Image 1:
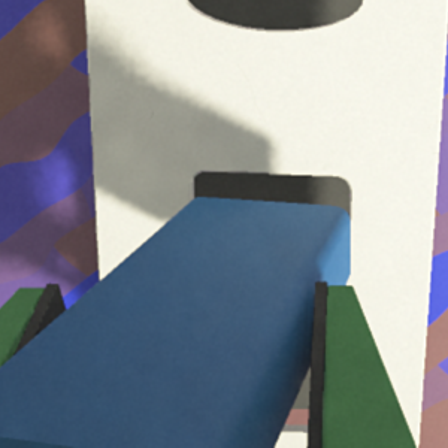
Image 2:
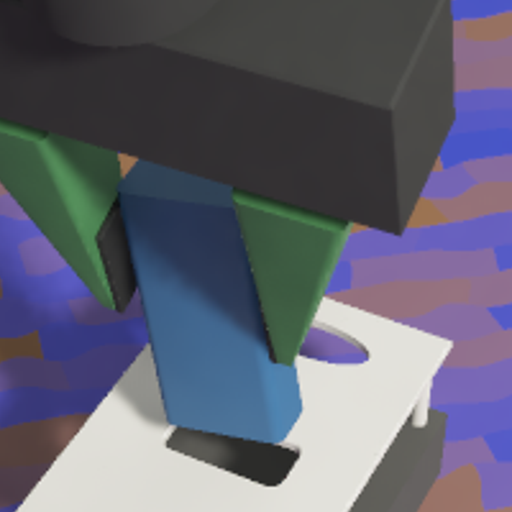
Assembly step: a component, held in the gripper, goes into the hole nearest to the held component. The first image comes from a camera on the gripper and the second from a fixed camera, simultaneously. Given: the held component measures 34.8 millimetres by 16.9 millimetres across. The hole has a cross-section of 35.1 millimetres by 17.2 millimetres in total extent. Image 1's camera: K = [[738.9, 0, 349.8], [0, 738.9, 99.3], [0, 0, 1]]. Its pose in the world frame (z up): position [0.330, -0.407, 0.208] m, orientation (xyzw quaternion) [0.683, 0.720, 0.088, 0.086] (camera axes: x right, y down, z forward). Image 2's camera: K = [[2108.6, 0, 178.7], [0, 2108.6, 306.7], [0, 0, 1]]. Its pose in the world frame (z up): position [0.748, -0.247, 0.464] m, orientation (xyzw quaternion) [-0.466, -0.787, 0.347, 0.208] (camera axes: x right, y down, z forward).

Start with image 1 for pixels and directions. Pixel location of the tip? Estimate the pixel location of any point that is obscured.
(268, 240)
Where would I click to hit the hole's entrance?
(270, 210)
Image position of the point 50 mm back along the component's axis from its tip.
(161, 382)
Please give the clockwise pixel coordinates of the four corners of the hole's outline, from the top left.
(191, 171), (350, 177), (347, 249), (192, 243)
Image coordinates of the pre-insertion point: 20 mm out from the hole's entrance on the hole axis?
(259, 250)
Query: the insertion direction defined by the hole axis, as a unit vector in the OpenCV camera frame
[0.00, -0.24, 0.97]
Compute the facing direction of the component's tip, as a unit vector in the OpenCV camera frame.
[0.20, -0.22, 0.96]
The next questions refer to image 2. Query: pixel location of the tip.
(234, 413)
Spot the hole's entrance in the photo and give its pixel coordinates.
(231, 445)
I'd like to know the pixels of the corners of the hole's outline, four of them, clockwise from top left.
(188, 403), (304, 447), (276, 488), (158, 443)
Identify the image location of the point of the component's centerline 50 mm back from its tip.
(205, 261)
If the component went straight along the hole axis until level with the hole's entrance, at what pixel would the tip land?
(233, 448)
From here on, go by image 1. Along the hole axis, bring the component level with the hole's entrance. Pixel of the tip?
(274, 214)
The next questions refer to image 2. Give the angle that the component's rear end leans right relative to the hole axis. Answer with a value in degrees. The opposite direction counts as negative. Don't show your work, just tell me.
-9.7
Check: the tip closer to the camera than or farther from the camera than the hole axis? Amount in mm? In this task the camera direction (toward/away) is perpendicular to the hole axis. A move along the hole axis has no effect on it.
closer, 1.2 mm
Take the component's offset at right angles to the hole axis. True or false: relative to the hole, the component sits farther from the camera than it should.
False
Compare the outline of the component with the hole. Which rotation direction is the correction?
Clockwise
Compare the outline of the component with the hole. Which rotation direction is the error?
Counterclockwise
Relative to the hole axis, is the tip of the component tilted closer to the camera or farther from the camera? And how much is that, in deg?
closer, 5.5°
